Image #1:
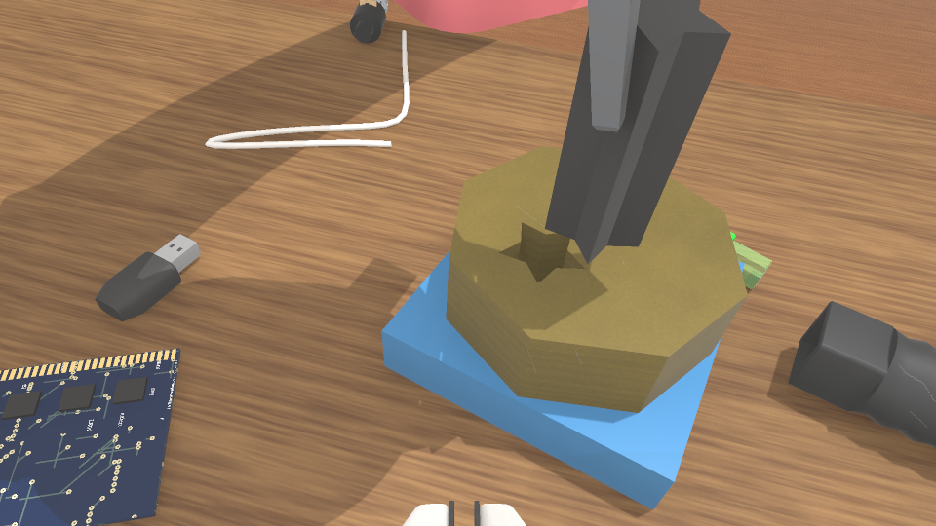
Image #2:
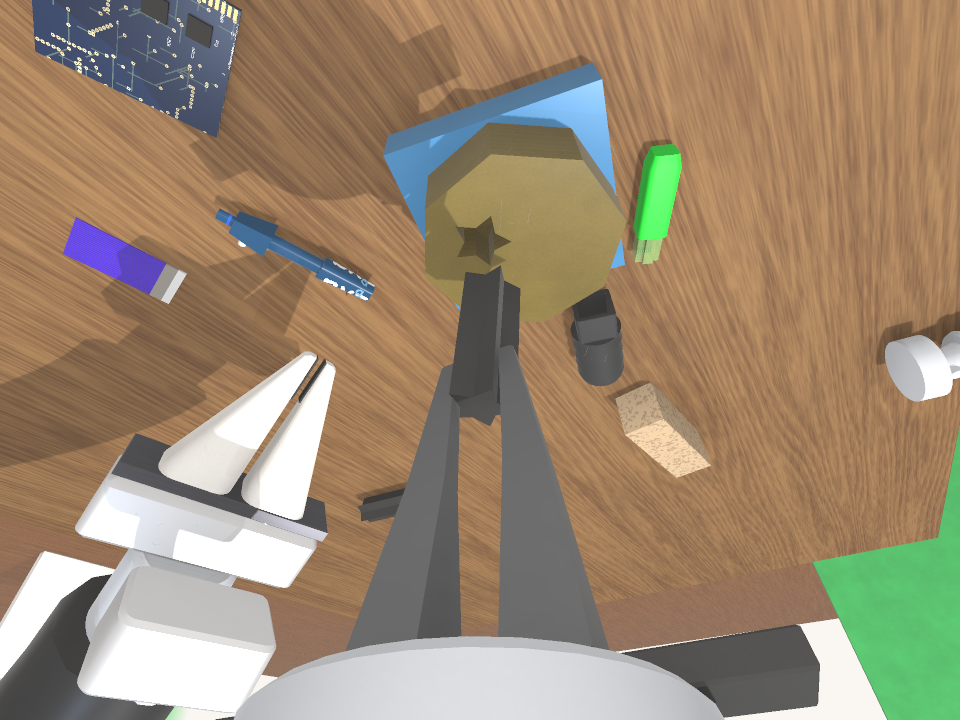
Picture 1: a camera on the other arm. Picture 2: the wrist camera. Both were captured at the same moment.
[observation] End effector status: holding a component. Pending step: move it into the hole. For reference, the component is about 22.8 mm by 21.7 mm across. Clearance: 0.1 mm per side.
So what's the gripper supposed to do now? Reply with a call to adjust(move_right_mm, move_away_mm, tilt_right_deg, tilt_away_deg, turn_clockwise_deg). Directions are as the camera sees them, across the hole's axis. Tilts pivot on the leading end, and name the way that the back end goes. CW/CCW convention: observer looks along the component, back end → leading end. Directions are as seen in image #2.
adjust(-2.6, -10.8, 6, -4, -1)
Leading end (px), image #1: [592, 226]
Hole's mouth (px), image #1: [543, 251]
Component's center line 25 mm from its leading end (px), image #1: [616, 150]
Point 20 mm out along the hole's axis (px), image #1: [555, 194]
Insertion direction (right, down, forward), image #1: [-0.06, 0.68, 0.73]
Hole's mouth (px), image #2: [481, 242]
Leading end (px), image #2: [490, 286]
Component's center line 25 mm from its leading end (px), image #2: [486, 334]
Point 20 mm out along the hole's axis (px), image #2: [482, 273]
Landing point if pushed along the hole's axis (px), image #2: [488, 263]
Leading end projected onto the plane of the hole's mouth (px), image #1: [580, 267]
